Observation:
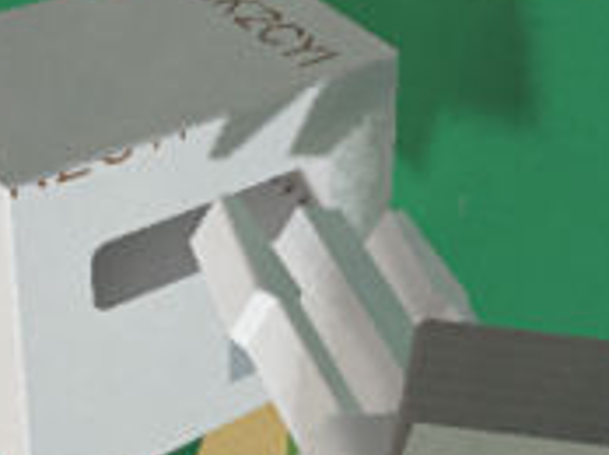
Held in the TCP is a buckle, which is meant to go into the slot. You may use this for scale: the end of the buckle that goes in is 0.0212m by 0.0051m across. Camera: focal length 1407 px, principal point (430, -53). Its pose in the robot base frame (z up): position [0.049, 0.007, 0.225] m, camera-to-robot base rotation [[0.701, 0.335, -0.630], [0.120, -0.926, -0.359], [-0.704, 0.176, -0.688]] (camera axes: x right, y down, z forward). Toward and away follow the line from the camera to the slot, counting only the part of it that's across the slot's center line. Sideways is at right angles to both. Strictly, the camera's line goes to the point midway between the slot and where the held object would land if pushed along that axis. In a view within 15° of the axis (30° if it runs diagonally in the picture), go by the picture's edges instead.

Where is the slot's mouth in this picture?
(218, 232)

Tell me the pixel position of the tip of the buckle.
(302, 226)

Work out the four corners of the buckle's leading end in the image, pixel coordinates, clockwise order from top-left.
(218, 194), (405, 210), (376, 255), (188, 244)

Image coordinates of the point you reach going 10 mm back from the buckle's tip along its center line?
(358, 318)

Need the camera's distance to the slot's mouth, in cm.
11.9 cm

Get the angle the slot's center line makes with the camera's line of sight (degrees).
46

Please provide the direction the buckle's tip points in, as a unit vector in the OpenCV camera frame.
[-0.48, -0.56, 0.68]

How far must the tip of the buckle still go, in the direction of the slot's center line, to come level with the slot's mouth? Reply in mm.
6.2 mm

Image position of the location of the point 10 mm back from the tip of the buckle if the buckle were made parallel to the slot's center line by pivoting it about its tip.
(378, 291)

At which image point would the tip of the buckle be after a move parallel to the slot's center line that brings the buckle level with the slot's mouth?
(259, 190)

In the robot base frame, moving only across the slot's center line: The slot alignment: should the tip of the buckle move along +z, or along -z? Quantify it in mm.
3.8 mm +z

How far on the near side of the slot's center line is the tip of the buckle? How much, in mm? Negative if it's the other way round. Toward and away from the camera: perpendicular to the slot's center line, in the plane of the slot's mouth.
-0.4

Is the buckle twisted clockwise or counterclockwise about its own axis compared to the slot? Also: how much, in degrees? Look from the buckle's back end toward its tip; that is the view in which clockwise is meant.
24° clockwise

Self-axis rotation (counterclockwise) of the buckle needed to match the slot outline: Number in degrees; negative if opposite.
24

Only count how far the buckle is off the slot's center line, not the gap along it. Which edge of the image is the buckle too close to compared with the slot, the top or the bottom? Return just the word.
top

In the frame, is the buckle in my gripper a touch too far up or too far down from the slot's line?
up

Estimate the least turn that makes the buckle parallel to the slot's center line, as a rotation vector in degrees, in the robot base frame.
[-1, 8, 12]

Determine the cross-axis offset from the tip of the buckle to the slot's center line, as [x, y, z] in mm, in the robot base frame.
[-0.3, -2.9, 3.8]

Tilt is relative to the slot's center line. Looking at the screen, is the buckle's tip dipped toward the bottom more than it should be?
No
